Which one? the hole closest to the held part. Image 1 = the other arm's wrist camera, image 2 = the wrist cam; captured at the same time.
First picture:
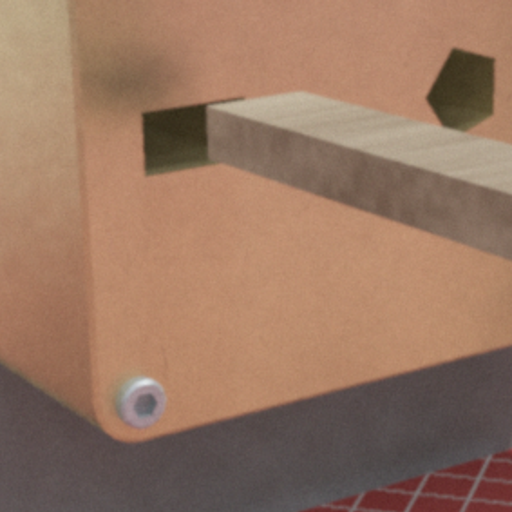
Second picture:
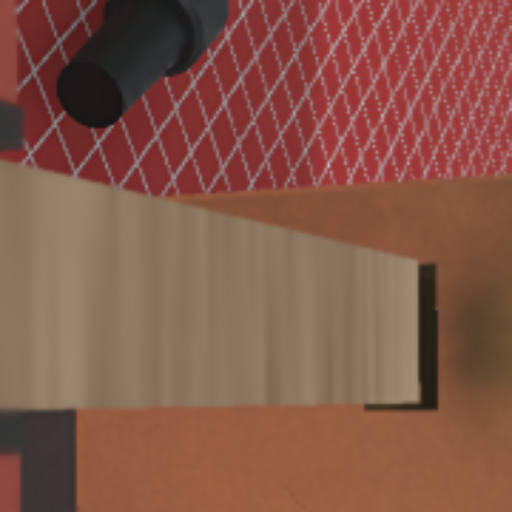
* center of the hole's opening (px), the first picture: [195, 136]
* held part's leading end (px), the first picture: [255, 124]
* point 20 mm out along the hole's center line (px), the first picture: [292, 169]
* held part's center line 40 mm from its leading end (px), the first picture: [497, 195]
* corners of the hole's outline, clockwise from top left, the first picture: [141, 112], [244, 96], [246, 159], [144, 177]
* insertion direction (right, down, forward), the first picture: [-0.52, -0.31, 0.80]
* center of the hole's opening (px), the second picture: [400, 338]
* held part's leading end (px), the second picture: [386, 332]
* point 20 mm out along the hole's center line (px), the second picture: [316, 330]
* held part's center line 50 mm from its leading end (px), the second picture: [78, 300]
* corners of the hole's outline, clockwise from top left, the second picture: [362, 266], [436, 263], [438, 411], [364, 411]
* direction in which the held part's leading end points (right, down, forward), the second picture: [0.38, 0.00, 0.92]
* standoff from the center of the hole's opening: 13 mm
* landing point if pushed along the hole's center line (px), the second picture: [435, 337]
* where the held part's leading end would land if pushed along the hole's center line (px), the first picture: [194, 106]
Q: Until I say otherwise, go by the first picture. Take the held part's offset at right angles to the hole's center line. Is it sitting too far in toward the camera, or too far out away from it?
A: Too far in toward the camera
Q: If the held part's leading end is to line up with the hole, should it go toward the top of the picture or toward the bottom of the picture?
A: down
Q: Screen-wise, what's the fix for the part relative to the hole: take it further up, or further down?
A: Take it further down on the screen.
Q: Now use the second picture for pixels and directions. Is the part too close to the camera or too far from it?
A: Too close
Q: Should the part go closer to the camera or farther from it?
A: Farther
